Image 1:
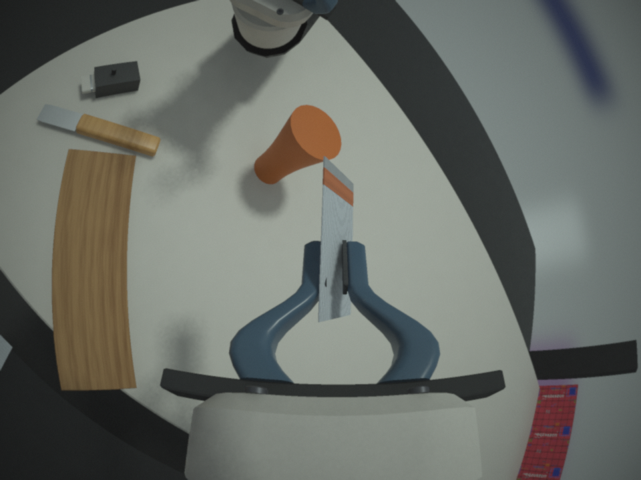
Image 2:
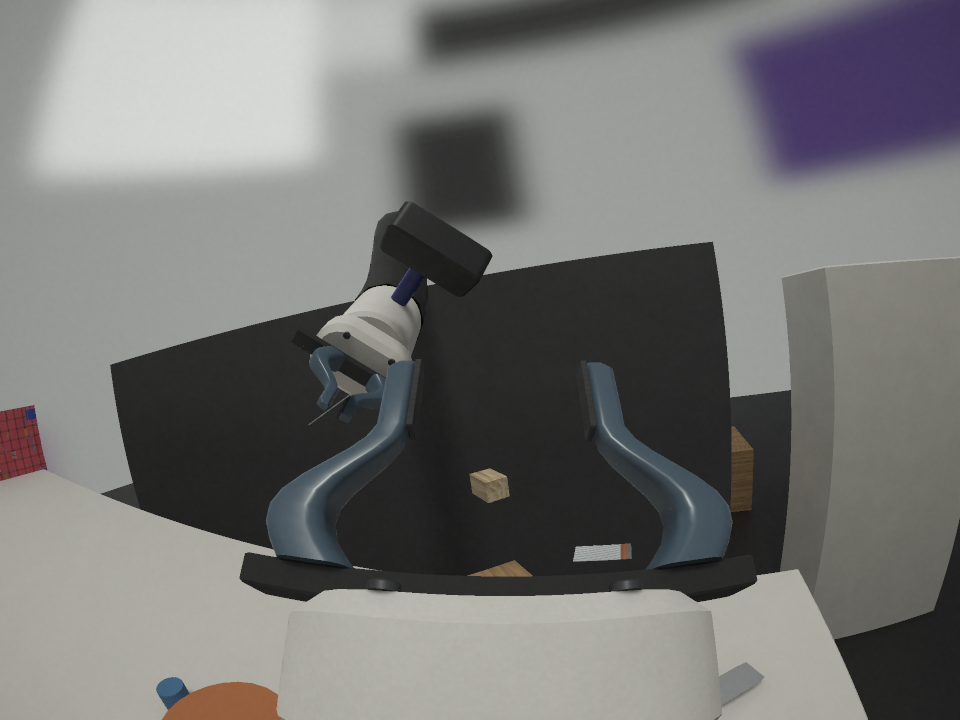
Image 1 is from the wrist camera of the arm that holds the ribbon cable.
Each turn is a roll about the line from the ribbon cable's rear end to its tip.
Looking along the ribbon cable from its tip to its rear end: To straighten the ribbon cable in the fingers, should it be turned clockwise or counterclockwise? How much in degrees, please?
Counterclockwise, 24 degrees

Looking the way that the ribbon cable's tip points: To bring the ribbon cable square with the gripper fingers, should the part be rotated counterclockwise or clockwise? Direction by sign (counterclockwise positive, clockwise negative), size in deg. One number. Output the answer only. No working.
-24
